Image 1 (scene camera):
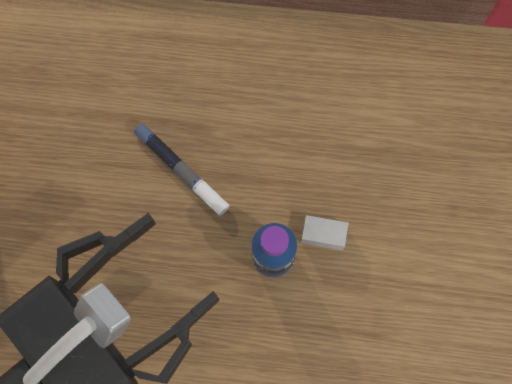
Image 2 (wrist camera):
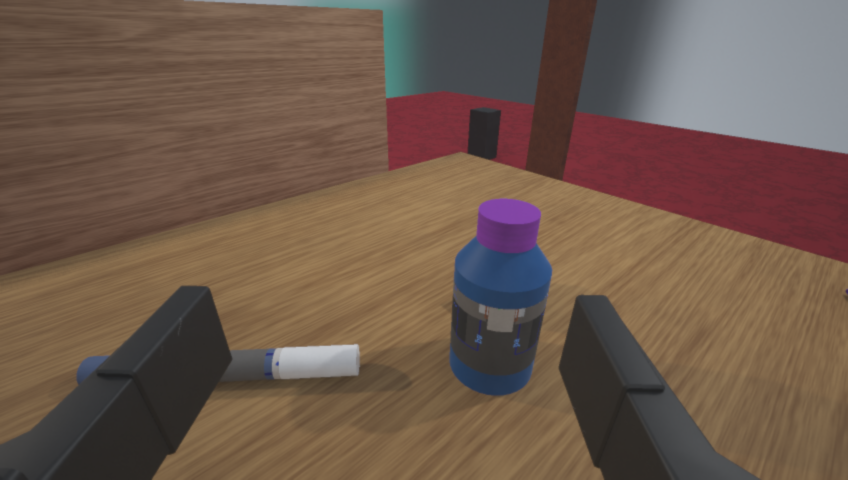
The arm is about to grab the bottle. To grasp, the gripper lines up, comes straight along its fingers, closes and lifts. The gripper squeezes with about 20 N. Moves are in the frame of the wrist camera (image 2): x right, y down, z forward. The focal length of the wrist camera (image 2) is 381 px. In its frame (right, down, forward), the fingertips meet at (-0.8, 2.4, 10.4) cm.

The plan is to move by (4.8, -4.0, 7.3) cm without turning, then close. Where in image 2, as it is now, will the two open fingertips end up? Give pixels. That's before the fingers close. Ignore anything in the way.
(408, 204) and (611, 208)

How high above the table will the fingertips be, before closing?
9.6 cm

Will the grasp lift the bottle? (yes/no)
yes
